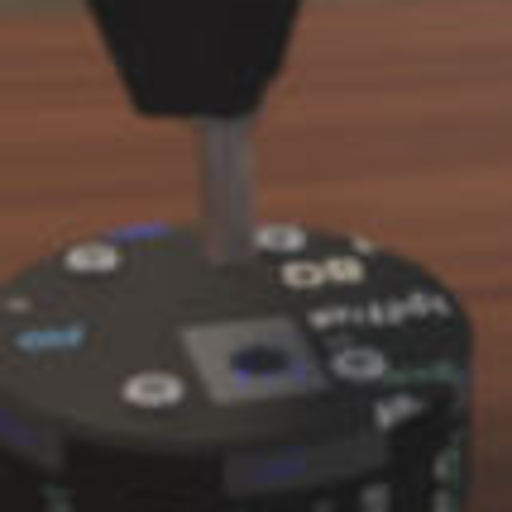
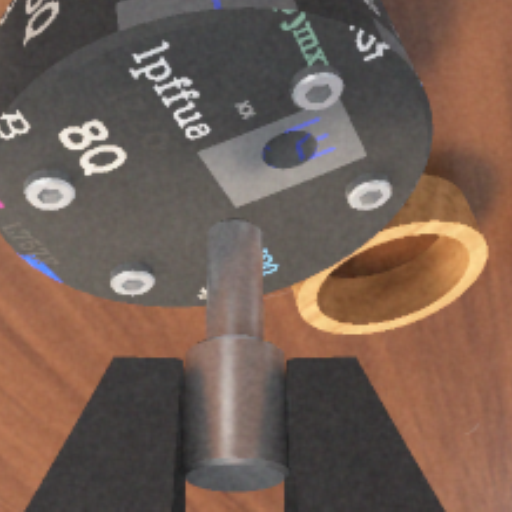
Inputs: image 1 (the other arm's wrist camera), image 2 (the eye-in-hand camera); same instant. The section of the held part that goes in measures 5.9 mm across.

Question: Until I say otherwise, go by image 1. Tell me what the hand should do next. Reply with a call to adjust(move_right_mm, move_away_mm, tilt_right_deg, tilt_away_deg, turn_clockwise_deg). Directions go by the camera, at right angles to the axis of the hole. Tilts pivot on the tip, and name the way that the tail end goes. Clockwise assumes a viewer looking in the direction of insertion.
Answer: adjust(3.0, -8.0, 2, -10, 0)
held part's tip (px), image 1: (229, 267)
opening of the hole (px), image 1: (259, 361)
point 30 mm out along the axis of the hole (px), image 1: (258, 89)
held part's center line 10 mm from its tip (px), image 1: (225, 174)
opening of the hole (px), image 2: (289, 150)
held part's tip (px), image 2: (234, 227)
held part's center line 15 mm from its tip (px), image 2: (234, 346)
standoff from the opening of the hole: 6.9 mm
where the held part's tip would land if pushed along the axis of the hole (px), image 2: (224, 181)
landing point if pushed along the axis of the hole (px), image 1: (230, 326)

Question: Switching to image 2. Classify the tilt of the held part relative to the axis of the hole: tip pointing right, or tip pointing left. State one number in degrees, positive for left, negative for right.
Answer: -10

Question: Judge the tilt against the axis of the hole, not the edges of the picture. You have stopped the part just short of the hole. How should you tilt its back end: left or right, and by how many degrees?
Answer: Right, 10°
